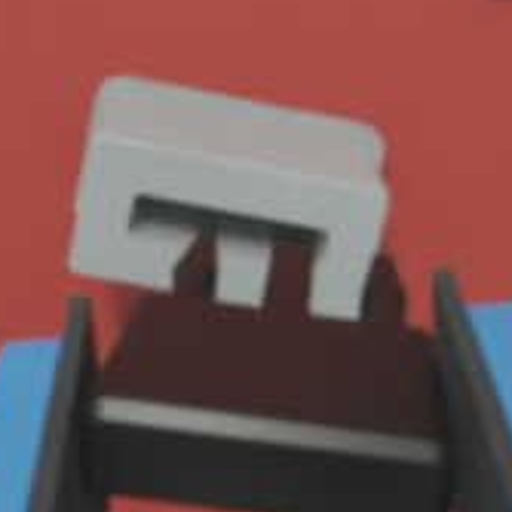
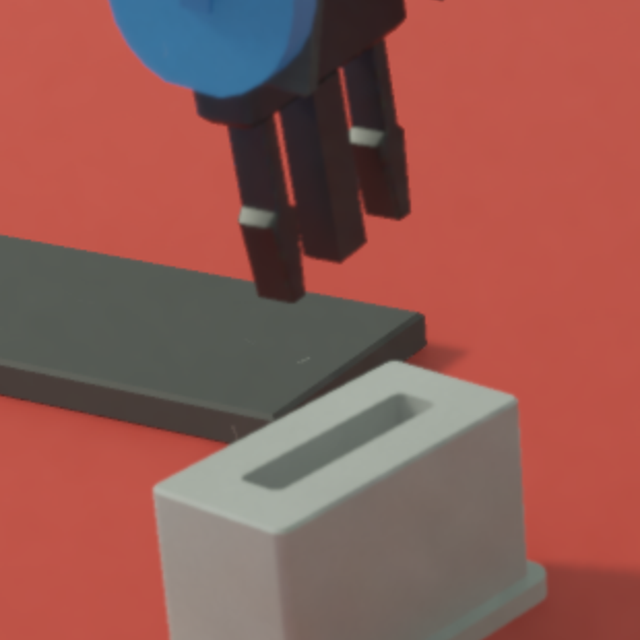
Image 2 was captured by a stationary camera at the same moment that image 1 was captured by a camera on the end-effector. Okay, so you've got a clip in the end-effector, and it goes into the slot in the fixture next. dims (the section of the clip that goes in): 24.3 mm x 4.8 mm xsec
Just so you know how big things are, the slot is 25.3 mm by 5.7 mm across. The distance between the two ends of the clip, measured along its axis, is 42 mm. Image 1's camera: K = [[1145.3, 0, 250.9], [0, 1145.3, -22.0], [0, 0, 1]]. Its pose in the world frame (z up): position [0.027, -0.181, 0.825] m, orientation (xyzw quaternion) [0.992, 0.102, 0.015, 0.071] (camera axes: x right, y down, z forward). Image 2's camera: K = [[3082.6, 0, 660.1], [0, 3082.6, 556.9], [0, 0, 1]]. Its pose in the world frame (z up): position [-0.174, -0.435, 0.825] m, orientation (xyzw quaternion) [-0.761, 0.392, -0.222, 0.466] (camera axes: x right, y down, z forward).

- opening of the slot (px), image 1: (228, 232)
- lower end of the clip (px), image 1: (292, 264)
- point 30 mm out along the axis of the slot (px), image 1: (227, 341)
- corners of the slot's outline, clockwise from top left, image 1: (134, 192), (331, 230), (321, 272), (125, 235)
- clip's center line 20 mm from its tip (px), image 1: (281, 343)
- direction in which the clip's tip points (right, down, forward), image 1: [0.09, -0.12, 0.99]
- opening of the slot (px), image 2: (340, 440)
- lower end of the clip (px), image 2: (336, 253)
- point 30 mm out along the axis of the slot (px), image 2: (317, 169)
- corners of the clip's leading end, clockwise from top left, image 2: (255, 296), (376, 204), (413, 211), (293, 304)
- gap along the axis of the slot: 17.8 mm
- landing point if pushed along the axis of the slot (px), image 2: (348, 408)
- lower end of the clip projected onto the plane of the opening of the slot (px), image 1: (285, 209)
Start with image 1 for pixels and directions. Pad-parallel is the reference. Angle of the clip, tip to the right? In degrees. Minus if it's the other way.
6
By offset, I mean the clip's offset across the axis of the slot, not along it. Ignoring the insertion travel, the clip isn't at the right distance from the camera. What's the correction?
Move it farther from the camera.
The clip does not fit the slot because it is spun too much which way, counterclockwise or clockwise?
counterclockwise
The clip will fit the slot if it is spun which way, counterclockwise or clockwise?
clockwise
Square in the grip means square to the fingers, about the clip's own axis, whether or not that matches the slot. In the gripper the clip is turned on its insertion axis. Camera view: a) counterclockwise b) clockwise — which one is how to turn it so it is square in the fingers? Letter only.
a
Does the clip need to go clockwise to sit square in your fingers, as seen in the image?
No
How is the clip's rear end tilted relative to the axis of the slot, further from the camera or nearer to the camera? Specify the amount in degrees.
2° nearer
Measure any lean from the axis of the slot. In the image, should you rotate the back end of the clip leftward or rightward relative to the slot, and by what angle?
Rightward, 6°
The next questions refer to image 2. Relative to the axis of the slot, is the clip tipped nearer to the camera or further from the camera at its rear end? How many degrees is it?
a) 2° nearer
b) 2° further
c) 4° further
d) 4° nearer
d
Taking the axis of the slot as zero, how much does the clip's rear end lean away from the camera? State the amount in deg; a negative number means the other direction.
-4
